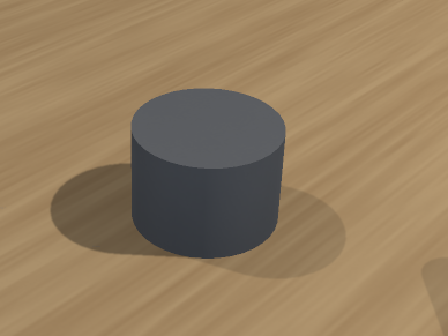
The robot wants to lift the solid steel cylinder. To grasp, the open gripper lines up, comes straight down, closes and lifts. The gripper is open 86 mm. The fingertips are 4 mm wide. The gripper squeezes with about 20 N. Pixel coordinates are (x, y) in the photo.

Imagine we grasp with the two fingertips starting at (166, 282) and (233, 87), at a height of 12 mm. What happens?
It's held firmly, and lifts cleanly.
